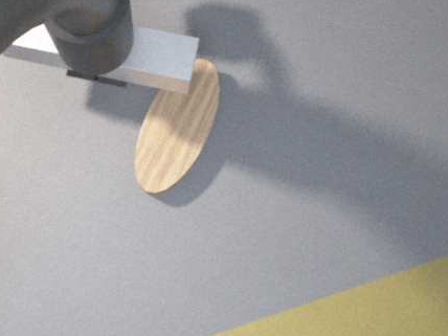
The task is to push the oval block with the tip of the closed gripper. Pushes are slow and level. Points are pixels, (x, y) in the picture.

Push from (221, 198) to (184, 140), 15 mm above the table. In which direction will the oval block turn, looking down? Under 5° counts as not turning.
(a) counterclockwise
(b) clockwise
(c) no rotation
c
